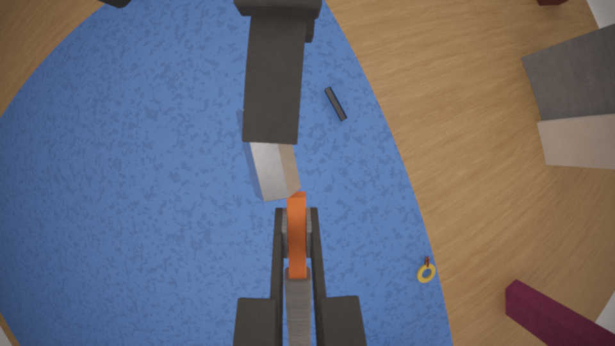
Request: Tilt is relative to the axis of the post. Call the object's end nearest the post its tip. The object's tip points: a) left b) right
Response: b
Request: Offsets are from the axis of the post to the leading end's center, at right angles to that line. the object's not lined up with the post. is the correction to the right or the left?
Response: to the right
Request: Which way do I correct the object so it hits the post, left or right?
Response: right
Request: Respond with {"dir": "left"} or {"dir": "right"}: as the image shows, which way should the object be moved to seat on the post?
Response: {"dir": "right"}
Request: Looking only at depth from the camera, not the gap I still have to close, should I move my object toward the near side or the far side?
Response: Toward the far side.
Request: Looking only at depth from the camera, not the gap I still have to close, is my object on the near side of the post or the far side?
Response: It's on the near side.
